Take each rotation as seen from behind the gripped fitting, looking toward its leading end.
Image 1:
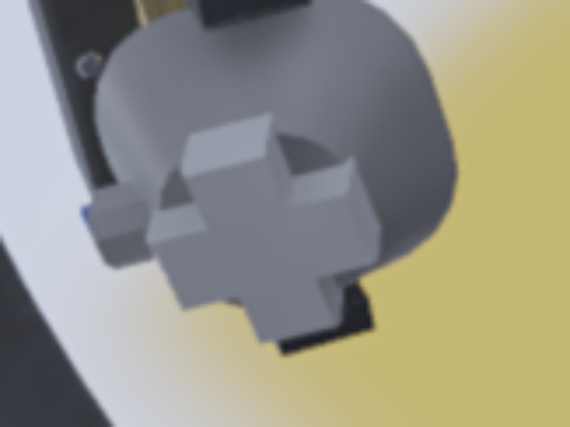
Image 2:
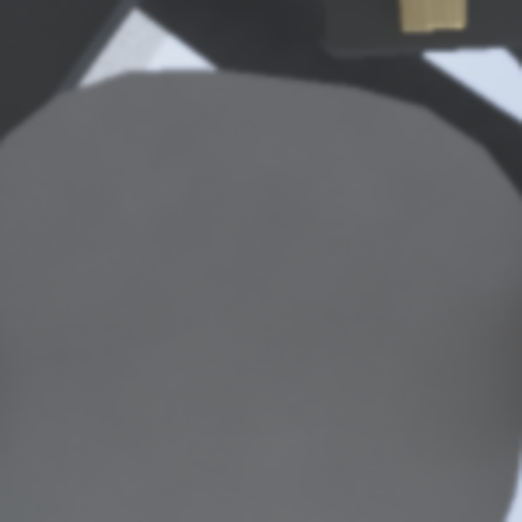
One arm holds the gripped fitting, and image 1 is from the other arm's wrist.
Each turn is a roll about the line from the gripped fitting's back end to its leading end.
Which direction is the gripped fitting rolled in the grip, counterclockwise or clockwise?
clockwise
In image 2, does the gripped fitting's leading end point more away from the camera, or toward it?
away
